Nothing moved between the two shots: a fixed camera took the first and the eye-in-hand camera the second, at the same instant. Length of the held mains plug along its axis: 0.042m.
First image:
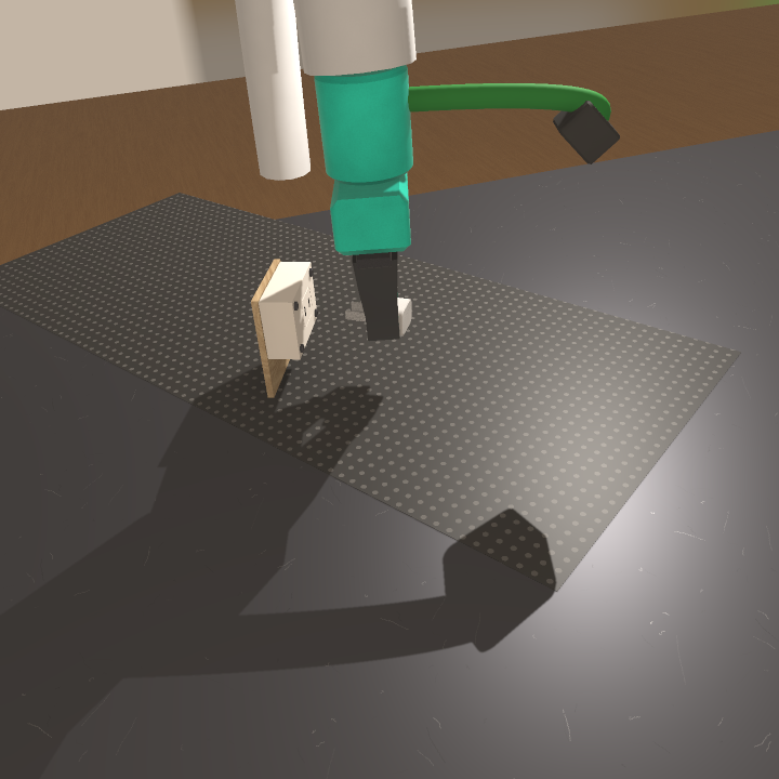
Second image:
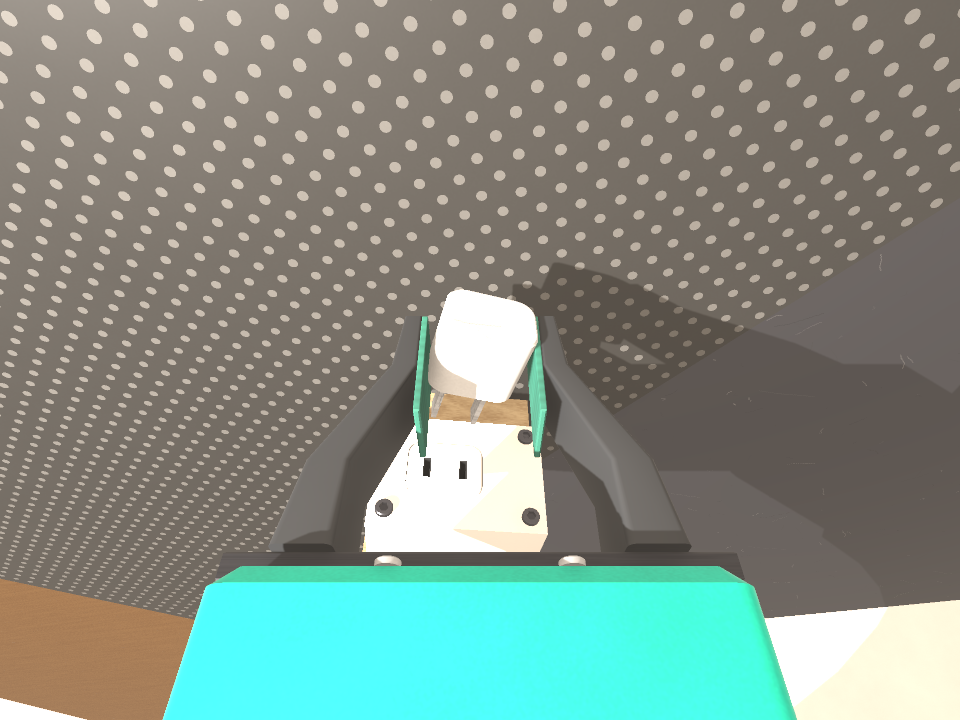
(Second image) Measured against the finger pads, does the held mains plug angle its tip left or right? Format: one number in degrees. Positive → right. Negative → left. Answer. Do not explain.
-16.4

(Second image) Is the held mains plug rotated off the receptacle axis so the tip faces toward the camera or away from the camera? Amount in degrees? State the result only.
Toward, 2.3°

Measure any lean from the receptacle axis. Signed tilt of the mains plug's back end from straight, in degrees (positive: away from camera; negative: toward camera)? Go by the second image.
+2.3°

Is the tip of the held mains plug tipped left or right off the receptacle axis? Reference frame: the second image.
Left

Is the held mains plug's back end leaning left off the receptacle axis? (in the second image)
No

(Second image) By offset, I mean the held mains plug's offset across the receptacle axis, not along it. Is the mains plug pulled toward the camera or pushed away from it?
pushed
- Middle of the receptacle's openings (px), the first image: x=307, y=307
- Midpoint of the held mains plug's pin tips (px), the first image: x=348, y=310
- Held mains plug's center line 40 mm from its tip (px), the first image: x=404, y=316
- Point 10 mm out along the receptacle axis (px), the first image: x=321, y=307
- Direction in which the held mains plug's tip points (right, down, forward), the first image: [-0.96, -0.14, 0.26]
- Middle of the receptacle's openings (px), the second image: x=445, y=468
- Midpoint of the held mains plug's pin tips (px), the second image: x=453, y=413
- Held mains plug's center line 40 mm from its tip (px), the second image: x=490, y=322
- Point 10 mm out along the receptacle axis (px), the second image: x=447, y=452
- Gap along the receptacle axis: 29.0 mm
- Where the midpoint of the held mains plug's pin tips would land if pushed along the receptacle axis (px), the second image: x=446, y=463
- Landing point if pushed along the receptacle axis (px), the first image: x=307, y=309
